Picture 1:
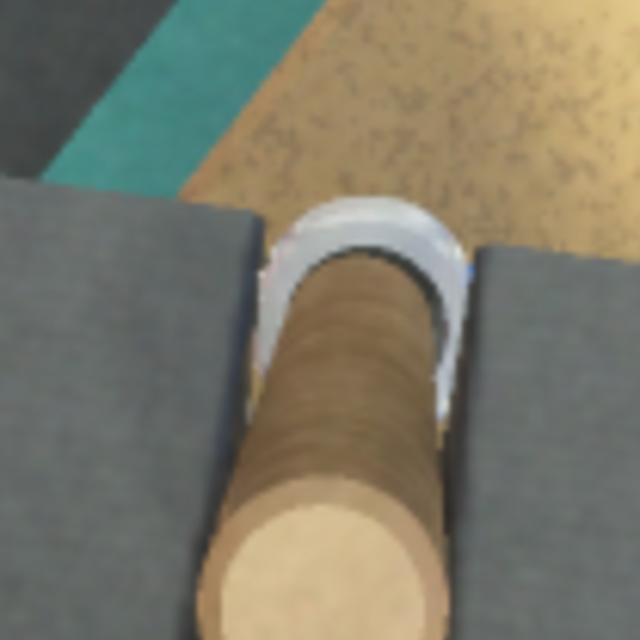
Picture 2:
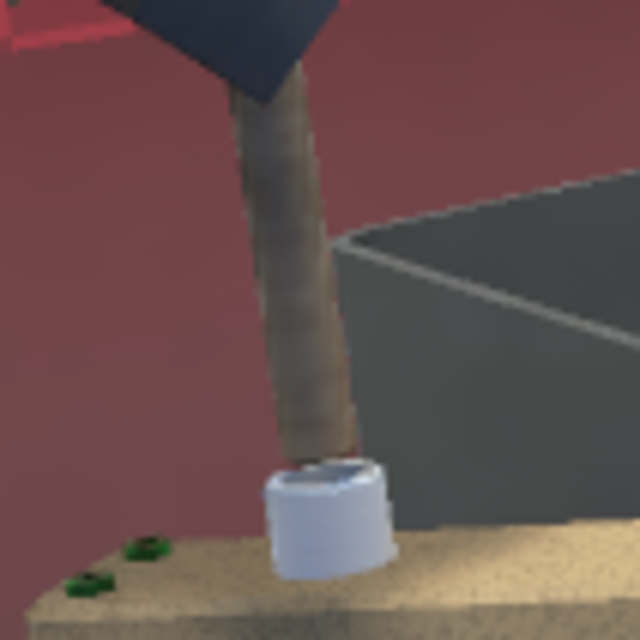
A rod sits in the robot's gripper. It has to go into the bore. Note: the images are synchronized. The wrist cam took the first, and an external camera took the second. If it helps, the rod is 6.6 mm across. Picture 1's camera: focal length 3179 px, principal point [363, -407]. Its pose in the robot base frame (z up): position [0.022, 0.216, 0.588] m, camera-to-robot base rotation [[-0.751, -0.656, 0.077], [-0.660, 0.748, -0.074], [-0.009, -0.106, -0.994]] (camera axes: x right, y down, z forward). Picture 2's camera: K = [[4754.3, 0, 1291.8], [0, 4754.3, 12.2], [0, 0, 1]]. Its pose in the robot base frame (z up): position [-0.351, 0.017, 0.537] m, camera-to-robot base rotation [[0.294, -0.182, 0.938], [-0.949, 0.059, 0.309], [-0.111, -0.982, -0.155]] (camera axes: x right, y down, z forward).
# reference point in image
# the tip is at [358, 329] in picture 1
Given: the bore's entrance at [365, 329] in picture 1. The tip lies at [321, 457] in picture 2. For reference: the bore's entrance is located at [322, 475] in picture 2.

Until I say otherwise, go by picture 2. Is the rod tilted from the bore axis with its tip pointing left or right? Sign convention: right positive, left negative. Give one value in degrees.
0
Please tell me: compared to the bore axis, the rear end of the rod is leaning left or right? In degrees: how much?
0°
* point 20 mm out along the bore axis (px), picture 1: [361, 392]
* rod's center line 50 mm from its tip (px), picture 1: [331, 540]
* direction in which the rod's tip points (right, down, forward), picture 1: [0.01, 0.11, 0.99]
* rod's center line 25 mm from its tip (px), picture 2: [279, 181]
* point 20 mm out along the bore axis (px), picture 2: [289, 255]
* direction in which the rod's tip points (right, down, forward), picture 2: [0.11, 0.98, 0.15]
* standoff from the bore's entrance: 1.5 mm
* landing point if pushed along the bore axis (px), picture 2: [323, 474]
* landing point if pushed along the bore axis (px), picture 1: [358, 325]
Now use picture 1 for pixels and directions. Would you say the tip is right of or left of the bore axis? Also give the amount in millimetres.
left, 0.3 mm
